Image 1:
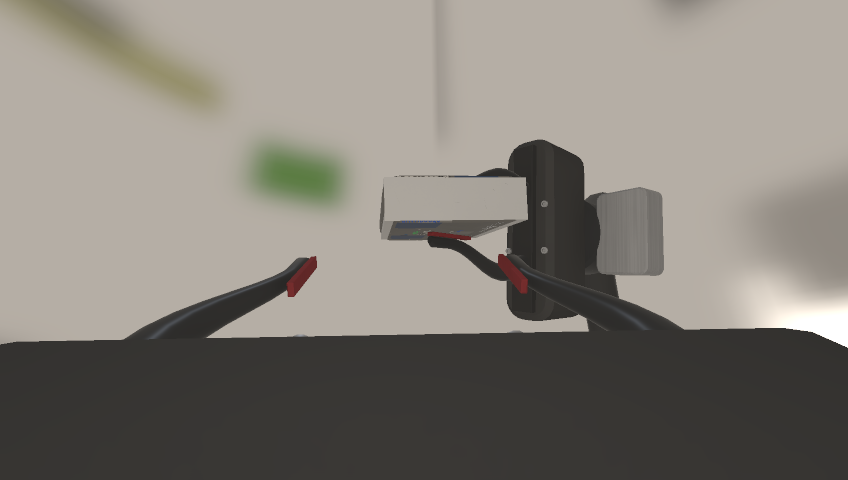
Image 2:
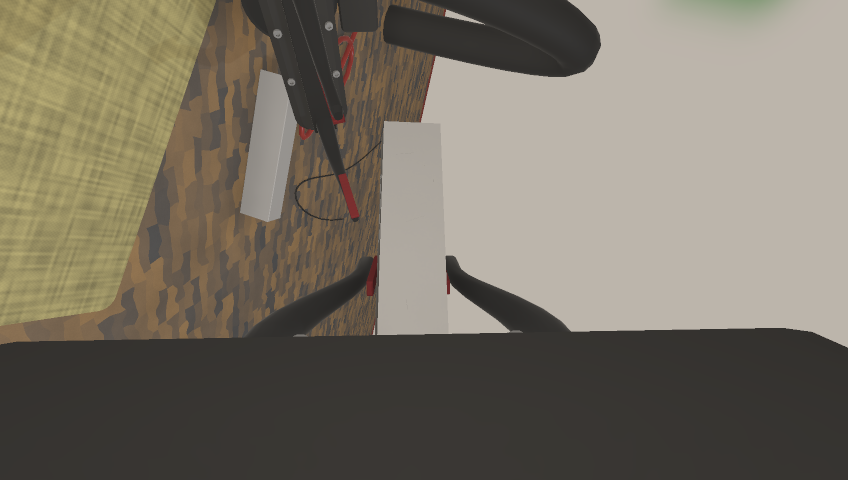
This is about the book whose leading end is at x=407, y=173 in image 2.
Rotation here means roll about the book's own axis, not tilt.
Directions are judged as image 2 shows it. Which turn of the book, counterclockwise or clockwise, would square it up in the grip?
Counterclockwise

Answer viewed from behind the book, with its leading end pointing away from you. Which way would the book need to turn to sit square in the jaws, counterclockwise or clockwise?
Counterclockwise

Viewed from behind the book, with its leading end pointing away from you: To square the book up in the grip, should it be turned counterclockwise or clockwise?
Counterclockwise

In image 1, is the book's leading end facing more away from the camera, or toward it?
Toward

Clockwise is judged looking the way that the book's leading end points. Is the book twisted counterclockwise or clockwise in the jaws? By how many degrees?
3° clockwise
